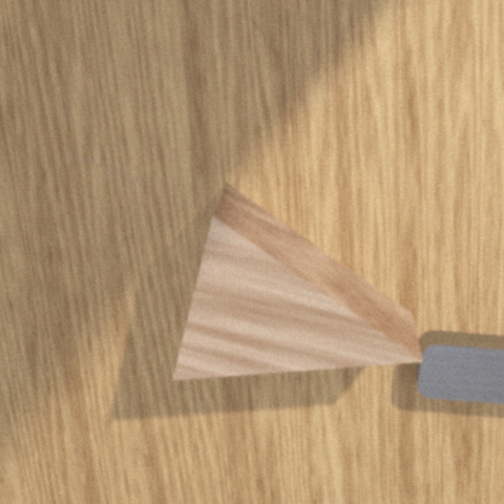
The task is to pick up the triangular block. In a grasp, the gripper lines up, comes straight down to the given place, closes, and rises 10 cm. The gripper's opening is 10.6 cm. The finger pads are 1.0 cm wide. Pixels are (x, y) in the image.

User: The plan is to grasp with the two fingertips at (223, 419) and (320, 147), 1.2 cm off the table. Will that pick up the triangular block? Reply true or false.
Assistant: true
